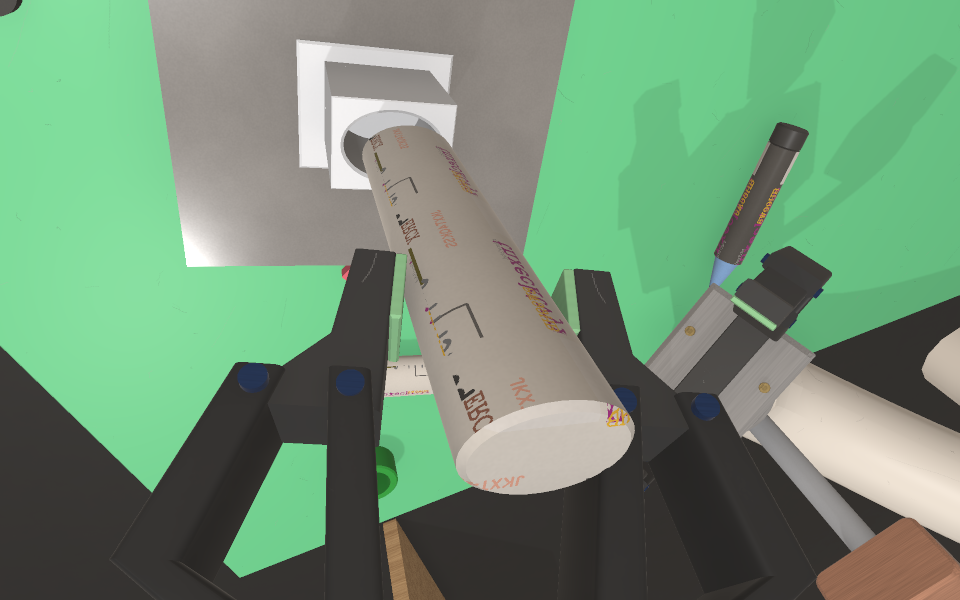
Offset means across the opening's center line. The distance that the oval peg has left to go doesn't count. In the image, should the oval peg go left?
Yes
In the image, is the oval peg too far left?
No
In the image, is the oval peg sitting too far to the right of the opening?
Yes
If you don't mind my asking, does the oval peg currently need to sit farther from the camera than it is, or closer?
closer
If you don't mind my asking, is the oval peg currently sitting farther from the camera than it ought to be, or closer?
farther
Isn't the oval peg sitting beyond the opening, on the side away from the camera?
Yes
